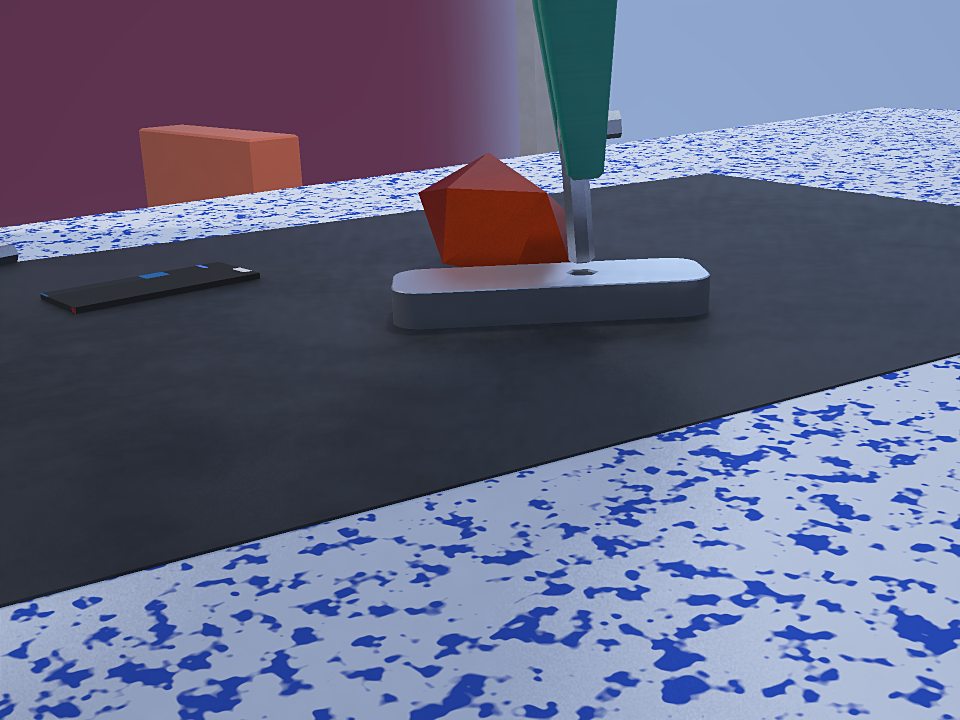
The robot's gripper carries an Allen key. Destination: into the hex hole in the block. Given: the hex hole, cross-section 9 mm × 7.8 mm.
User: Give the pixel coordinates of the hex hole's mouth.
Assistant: (582, 272)
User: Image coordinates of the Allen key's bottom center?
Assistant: (581, 260)
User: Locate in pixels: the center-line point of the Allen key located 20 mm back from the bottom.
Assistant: (577, 197)
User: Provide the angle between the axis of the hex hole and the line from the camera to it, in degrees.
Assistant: 78°
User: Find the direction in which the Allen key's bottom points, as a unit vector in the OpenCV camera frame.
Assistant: [0.10, 0.93, 0.36]
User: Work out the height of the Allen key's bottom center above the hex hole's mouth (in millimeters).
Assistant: 3.7 mm
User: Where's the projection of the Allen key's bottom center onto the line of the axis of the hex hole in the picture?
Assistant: (581, 260)
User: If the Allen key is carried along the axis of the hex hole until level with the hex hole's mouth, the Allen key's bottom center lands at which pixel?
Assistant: (582, 272)
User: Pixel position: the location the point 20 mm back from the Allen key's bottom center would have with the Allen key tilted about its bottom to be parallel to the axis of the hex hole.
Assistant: (581, 195)
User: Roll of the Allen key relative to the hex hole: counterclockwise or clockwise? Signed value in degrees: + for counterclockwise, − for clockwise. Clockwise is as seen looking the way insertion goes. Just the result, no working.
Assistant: 0
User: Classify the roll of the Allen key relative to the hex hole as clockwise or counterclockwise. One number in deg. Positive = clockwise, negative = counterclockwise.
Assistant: 0
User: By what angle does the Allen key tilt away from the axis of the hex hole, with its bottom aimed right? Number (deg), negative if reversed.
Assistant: +3
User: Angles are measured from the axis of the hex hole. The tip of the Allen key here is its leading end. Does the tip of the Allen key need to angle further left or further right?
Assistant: Further left
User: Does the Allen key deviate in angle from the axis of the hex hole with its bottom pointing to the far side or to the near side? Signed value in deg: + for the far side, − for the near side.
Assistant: +5
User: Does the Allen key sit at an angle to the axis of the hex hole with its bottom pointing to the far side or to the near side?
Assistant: Far side
